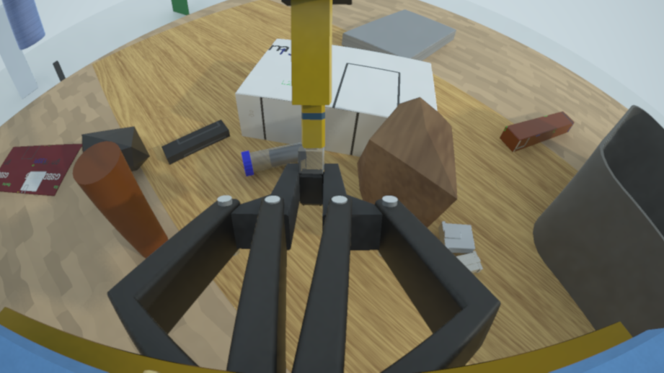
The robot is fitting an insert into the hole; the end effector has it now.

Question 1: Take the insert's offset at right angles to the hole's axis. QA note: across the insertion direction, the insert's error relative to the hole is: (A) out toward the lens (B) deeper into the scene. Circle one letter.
A
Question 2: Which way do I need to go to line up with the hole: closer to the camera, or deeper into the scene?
Deeper into the scene.
